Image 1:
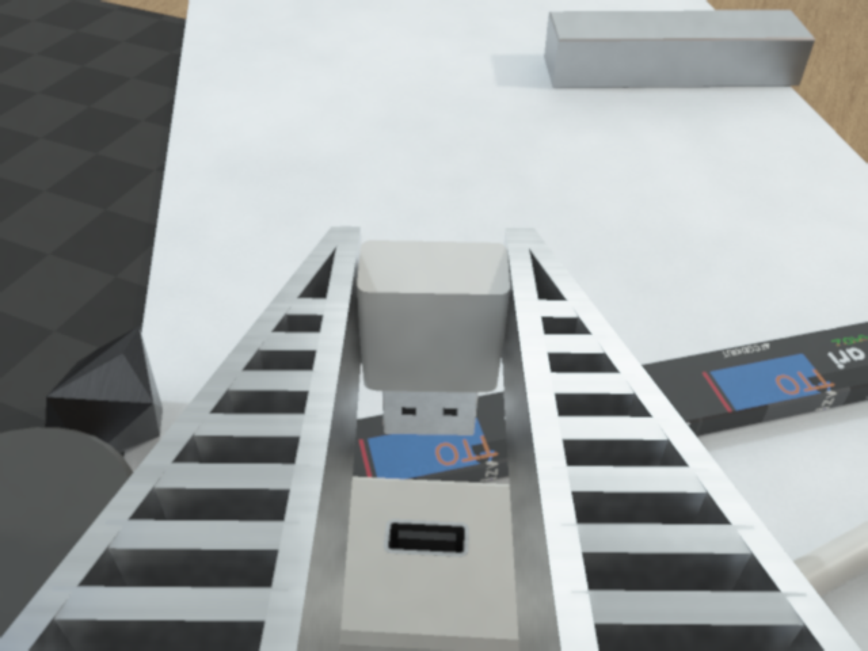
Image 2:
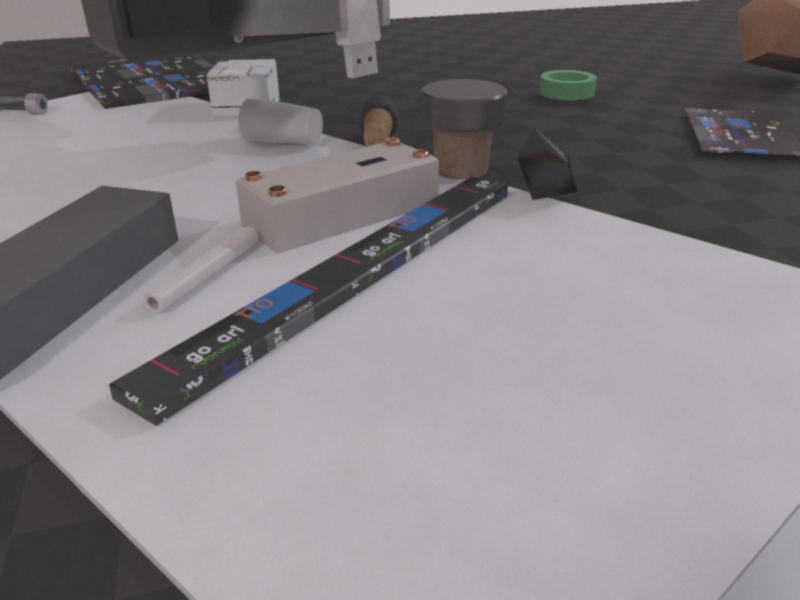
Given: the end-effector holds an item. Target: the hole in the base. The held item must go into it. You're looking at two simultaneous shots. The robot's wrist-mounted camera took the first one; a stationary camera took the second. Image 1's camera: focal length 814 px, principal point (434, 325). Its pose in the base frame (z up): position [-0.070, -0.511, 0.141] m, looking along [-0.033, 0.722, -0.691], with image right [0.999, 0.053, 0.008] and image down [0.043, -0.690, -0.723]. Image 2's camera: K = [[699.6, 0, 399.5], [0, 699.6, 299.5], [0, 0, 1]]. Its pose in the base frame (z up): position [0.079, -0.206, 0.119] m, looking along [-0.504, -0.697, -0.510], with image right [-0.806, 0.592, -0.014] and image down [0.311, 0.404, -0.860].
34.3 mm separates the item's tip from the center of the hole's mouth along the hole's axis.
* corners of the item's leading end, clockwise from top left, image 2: (347, 77), (371, 72), (378, 72), (353, 78)
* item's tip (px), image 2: (362, 75)
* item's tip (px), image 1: (428, 421)
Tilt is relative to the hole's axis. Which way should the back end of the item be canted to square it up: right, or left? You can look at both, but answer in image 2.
It should be canted right.
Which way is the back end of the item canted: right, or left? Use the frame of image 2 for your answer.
It's canted left.
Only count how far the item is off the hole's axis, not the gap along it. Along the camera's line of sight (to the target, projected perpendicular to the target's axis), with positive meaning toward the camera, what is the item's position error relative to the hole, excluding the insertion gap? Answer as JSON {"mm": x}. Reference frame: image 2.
{"mm": -2.5}
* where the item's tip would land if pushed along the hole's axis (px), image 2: (366, 159)
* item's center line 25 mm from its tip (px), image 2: (354, 6)
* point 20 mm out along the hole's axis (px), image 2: (369, 113)
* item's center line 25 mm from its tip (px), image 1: (432, 297)
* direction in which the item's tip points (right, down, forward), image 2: [0.10, 0.89, 0.44]
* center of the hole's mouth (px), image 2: (371, 161)
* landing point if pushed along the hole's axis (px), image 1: (428, 555)
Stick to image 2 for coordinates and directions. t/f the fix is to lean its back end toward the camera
true
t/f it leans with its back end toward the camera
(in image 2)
false
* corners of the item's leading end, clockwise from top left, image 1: (385, 406), (472, 408), (473, 436), (383, 434)
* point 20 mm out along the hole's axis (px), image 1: (427, 465)
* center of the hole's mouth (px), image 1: (426, 537)
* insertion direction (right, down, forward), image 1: [-0.01, 0.72, 0.69]
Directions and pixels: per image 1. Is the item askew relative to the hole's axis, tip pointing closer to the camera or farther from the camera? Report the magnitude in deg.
farther, 6.4°
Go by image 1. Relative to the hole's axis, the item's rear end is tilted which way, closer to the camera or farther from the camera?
closer
